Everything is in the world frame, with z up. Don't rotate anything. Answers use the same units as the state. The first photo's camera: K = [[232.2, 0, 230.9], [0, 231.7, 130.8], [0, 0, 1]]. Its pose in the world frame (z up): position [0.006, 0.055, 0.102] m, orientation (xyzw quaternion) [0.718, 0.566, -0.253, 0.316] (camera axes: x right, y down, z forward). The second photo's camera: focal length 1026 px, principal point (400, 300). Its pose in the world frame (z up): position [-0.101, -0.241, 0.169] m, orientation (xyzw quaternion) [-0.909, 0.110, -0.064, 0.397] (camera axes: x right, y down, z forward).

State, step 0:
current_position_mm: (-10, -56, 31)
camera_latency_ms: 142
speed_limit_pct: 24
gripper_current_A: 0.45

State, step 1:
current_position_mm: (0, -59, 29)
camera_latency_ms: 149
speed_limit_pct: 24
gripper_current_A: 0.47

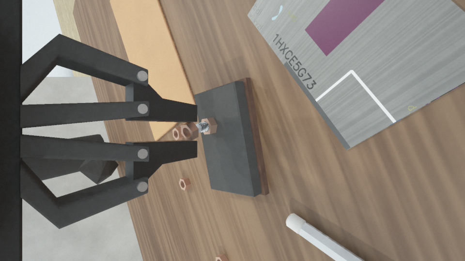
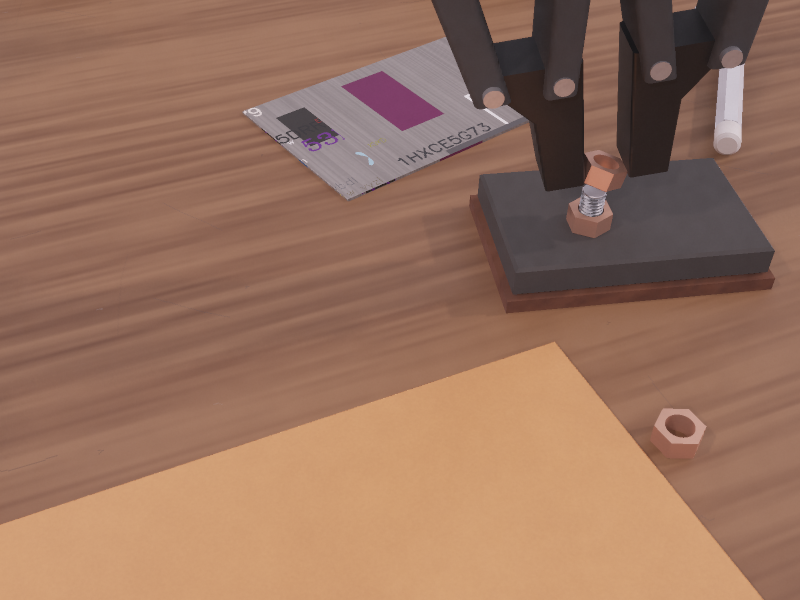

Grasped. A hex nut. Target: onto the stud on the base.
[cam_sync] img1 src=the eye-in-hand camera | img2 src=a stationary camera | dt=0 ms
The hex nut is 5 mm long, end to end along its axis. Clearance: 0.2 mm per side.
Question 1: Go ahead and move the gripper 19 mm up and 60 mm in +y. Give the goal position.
(0, 1, 48)
